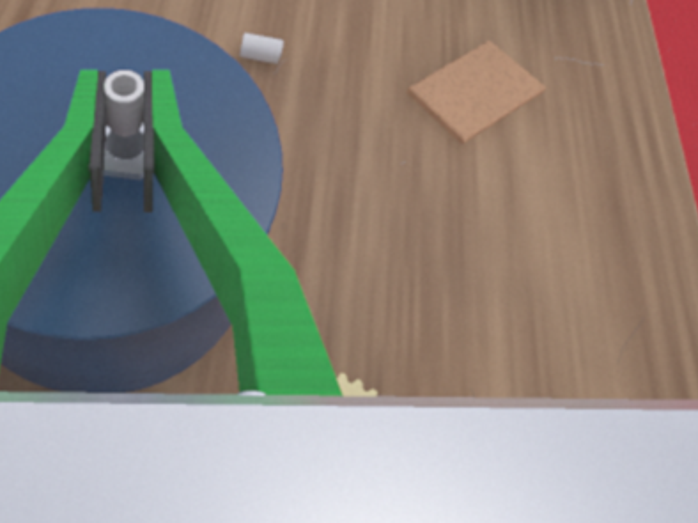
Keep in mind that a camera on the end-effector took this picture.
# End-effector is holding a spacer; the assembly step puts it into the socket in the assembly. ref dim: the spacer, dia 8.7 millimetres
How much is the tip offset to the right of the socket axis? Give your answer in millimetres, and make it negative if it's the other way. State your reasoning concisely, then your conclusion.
Tip at [125, 120], socket at [125, 141]
Gap along the axis ≈ 10.5 mm
Pushed straight in, it lands at [125, 143]
Its miss has a component of 0.0 px to the left
Scale that way ≈ 4.03 px/mm
Offset = 0.0 / 4.03 = 0.0 mm
Answer: 0.0
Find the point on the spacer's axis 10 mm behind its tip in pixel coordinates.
[124, 96]
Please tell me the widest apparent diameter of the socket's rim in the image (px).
40 px
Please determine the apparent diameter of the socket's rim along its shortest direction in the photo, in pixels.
34 px
